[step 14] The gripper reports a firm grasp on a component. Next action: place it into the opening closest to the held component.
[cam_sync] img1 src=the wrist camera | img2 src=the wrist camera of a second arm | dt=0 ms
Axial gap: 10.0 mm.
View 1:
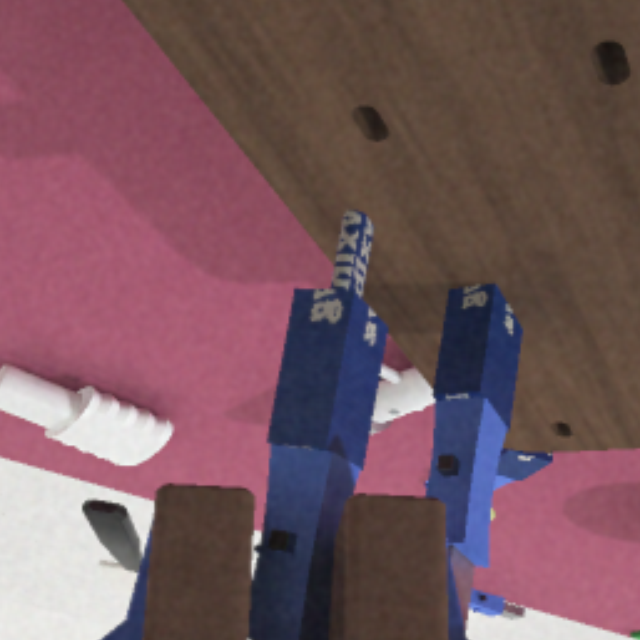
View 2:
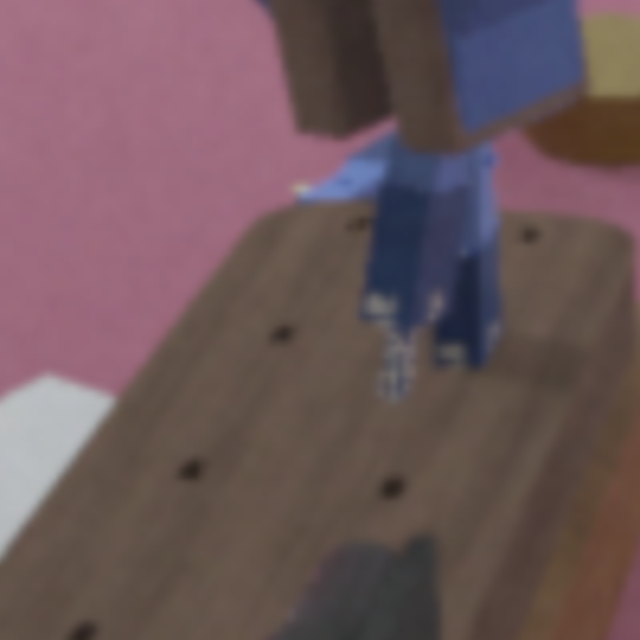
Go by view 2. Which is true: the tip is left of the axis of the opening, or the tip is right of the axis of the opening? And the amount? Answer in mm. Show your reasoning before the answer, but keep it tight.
Tip at (394, 396), opening at (393, 487)
Gap along the axis ≈ 10.0 mm
Pushed straight in, it lands at (397, 480)
Its miss has a component of 4.6 px right
Scale that way ≈ 9.4 px/mm
Offset = 4.6 / 9.4 = 0.5 mm
Answer: 0.5 mm right

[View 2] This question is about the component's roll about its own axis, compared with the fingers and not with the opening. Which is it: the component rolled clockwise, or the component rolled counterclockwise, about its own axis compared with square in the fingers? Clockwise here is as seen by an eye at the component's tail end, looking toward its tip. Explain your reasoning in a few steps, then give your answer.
Across its tip, its midline runs from (384, 394) to (403, 399)
Square in the fingers, that would run from (387, 393) to (400, 399)
So it's rolled about 25° counterclockwise
Answer: Counterclockwise

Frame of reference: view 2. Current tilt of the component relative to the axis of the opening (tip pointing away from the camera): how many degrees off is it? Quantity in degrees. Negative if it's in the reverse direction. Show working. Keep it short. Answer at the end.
If it were straight, the component would be seen about 63° from end-on
It's seen about 74° from end-on
Its tail end leans 74 - 63 = 11° away from the camera, so its tip points toward the camera
Answer: -11

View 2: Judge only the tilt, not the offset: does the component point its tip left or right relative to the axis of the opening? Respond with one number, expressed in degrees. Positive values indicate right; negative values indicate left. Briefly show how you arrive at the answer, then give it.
Tip at (394, 396)
20 mm back along its center line: (420, 211)
If it were straight, that would be at (387, 220)
The difference has a component of 34.0 px right
At about 9.82 px/mm, that's 34.0 / 9.82 = 3.5 mm
Its tail end leans asin(3.5 / 20) = 10° that way, so its tip points left
Answer: -10

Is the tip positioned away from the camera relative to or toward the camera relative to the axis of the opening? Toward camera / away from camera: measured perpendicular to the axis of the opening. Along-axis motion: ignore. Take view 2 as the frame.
Away

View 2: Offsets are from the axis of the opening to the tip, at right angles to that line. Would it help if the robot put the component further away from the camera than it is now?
No

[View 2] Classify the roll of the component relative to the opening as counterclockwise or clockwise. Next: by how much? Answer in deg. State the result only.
10 degrees clockwise

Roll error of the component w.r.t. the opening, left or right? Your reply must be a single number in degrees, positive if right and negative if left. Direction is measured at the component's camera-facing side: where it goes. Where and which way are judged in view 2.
-10
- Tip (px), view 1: (359, 219)
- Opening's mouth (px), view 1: (370, 123)
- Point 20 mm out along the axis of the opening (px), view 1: (335, 301)
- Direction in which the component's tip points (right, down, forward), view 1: [0.18, -0.98, 0.06]
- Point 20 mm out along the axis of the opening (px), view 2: (385, 315)
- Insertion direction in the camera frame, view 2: [-0.03, 0.85, 0.53]
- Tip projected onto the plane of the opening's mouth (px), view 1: (376, 134)

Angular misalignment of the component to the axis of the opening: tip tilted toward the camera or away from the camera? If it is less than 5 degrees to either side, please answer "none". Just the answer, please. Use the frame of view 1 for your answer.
Toward

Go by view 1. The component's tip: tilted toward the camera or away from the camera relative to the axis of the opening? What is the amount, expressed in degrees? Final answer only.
14 degrees toward

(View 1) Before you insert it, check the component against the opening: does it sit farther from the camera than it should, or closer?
Farther

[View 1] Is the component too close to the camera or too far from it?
Too far
